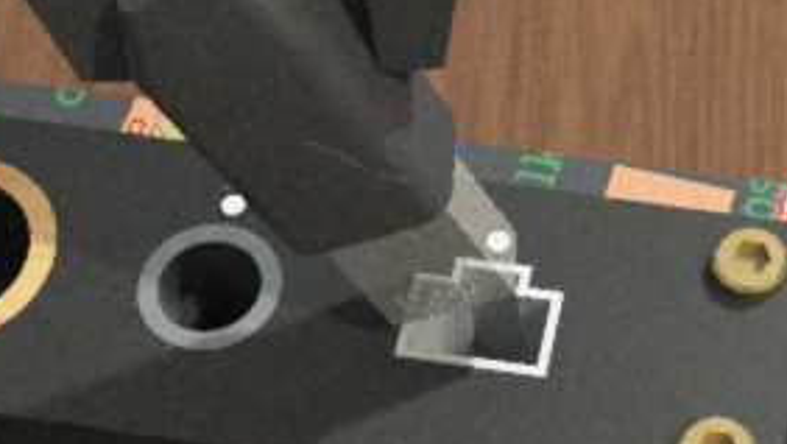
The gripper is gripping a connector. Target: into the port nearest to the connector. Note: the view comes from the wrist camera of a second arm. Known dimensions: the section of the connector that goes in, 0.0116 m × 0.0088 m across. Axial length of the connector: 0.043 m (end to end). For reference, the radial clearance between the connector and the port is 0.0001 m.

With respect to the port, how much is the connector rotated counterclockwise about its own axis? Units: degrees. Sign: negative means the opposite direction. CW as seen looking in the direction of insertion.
12.8

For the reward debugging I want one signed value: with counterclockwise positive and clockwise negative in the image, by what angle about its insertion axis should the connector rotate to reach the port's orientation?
-12.8°

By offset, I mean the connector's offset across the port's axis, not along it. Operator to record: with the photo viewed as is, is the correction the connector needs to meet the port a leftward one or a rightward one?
Rightward

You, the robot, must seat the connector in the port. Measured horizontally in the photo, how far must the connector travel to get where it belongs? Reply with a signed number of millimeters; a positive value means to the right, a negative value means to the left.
+1.2 mm

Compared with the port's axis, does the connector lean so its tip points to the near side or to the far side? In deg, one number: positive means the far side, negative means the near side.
-8.9

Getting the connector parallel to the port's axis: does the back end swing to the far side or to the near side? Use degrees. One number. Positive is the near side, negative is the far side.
8.9

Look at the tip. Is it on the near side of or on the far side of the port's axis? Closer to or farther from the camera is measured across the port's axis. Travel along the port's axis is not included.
far side

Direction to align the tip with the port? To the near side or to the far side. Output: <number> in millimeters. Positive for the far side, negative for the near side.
-1.9
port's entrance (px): (479, 324)
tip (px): (456, 281)
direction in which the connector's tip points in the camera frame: [0.36, 0.47, 0.81]
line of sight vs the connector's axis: 43.4°
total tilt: 20.5°
